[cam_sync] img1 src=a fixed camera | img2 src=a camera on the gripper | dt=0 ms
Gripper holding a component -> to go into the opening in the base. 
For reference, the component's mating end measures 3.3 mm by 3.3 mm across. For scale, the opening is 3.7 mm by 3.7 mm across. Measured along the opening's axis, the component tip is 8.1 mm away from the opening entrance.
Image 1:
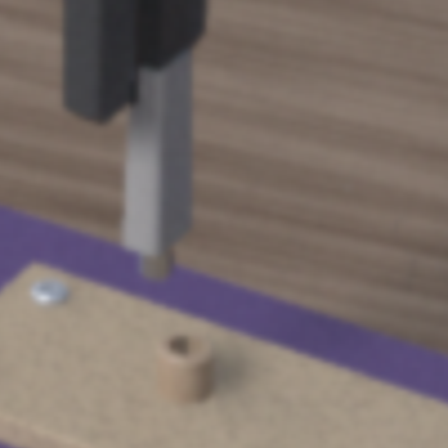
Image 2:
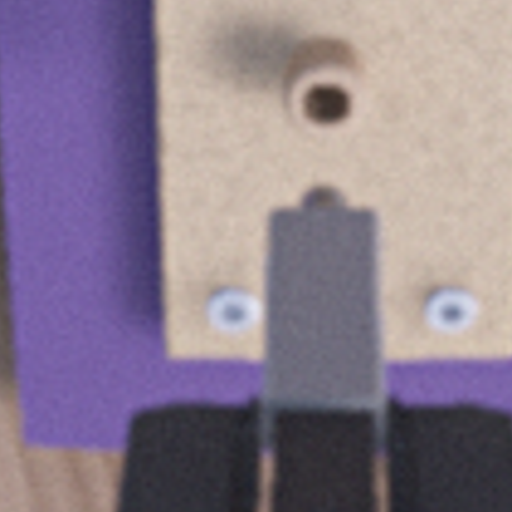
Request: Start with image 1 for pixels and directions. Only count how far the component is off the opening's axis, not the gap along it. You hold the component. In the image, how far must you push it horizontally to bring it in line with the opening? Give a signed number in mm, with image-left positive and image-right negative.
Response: -3.3 mm
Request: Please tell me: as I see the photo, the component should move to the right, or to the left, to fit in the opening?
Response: To the right
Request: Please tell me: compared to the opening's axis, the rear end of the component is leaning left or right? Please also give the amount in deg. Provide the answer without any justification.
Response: 0°
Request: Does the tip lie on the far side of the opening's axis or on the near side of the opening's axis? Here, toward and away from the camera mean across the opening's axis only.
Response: Far side
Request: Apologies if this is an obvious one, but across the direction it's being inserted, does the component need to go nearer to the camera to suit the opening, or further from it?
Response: nearer
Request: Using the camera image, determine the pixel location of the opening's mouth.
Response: [186, 345]
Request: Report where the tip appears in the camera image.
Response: [156, 271]
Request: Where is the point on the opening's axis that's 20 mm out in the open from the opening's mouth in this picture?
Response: [190, 189]
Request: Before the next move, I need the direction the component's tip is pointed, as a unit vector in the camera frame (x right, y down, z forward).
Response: [0.09, 0.86, 0.50]
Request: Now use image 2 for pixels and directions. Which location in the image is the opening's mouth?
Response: [326, 104]
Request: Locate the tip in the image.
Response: [323, 203]
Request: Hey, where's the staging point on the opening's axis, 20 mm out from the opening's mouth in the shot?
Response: [326, 240]
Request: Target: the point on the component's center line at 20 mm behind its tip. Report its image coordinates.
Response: [323, 359]
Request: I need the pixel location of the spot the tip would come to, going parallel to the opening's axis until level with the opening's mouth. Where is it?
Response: [323, 151]
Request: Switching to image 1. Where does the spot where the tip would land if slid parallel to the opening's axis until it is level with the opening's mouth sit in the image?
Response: [155, 333]
